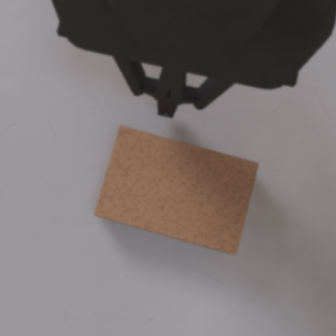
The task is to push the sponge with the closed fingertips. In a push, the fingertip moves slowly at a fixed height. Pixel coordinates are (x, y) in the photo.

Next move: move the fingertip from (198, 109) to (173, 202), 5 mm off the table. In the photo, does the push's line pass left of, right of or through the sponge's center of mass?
Through it

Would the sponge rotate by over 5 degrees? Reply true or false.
false
